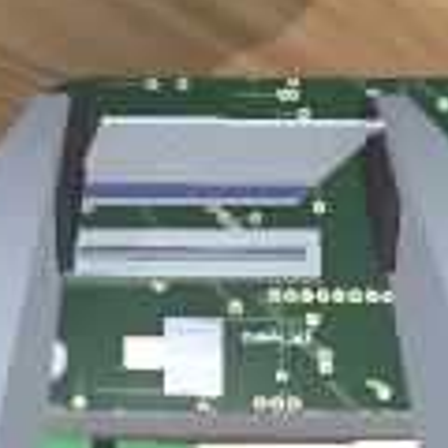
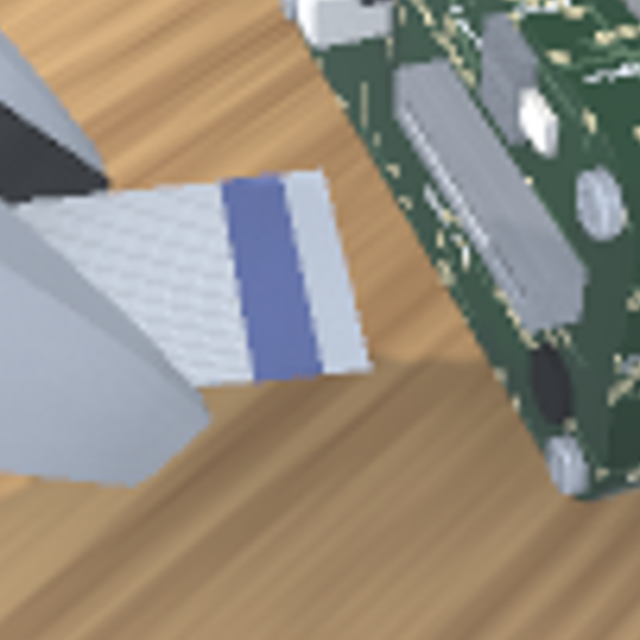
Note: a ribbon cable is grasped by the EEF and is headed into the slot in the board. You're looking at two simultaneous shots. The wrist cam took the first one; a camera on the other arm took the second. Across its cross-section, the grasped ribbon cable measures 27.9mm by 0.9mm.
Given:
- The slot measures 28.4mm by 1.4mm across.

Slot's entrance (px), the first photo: [192, 252]
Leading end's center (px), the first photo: [182, 201]
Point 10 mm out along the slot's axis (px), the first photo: [192, 237]
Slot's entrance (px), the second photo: [459, 194]
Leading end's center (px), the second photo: [344, 263]
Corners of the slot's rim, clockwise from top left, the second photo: [404, 99], [520, 288], [519, 299], [403, 111]
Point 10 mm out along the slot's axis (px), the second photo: [356, 218]
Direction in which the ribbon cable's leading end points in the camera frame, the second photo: [0.99, -0.12, 0.11]
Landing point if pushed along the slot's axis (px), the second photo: [462, 235]
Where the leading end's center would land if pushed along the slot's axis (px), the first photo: [182, 221]
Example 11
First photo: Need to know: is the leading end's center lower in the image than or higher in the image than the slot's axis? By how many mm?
Higher, 3.9 mm
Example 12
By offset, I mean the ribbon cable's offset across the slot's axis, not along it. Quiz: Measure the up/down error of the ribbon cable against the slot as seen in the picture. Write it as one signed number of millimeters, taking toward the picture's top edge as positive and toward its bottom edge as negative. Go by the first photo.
+3.9 mm
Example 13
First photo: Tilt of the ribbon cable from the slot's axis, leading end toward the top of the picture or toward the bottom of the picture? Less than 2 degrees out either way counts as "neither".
neither
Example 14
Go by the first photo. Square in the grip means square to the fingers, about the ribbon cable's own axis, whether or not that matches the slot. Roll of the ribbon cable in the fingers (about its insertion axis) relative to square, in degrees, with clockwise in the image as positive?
-2°
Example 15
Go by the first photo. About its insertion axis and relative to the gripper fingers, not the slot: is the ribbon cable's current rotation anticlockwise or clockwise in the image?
anticlockwise
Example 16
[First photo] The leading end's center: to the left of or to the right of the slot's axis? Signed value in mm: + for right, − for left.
-1.3
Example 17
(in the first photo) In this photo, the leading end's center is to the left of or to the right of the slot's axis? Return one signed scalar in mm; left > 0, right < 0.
+1.3
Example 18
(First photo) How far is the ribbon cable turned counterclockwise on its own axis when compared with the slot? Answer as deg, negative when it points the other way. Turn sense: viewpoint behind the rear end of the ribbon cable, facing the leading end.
+3
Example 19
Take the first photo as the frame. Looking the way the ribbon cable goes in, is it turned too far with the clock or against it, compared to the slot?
Against it
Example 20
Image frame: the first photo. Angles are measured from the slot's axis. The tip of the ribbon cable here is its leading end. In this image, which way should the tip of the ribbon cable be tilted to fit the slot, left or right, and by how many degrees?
Right, 11 degrees
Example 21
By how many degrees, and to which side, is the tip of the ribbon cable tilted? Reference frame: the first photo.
11° to the left
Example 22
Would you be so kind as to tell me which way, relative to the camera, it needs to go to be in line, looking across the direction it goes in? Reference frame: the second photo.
Toward the camera
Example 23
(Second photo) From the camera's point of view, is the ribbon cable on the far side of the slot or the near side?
The far side
